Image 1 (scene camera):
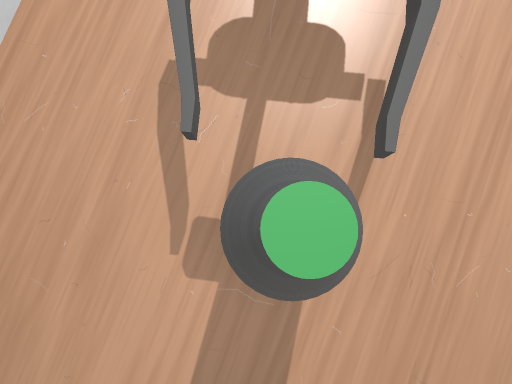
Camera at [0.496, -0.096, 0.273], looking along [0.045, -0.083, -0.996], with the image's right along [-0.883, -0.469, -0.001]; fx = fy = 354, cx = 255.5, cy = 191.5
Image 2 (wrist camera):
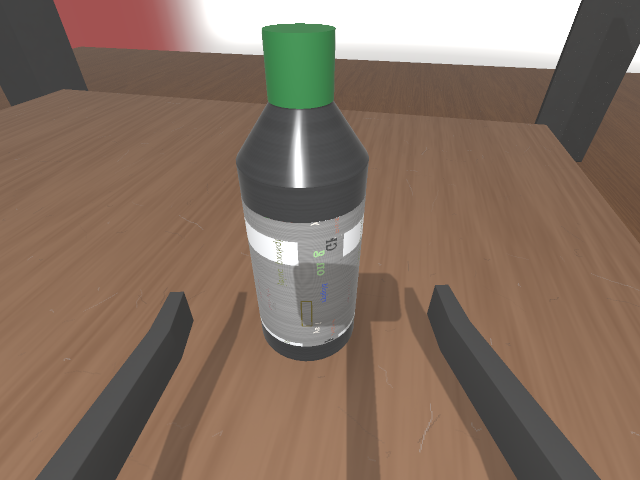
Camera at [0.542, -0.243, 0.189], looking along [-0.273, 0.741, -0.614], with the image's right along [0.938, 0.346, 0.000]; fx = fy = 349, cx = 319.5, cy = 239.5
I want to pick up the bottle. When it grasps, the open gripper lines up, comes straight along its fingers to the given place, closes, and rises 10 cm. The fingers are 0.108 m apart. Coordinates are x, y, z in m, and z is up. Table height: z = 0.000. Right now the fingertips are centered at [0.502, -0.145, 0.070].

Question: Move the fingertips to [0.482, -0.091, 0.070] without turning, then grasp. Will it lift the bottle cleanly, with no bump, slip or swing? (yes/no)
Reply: yes

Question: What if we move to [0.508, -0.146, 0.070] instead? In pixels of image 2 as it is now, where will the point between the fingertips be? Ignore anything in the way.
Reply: [322, 307]

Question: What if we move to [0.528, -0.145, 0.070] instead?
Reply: [367, 319]

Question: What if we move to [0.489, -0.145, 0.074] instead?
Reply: [285, 289]

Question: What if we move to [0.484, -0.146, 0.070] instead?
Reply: [273, 294]

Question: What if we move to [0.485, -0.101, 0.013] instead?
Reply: [312, 307]

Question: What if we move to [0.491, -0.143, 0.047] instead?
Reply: [292, 326]
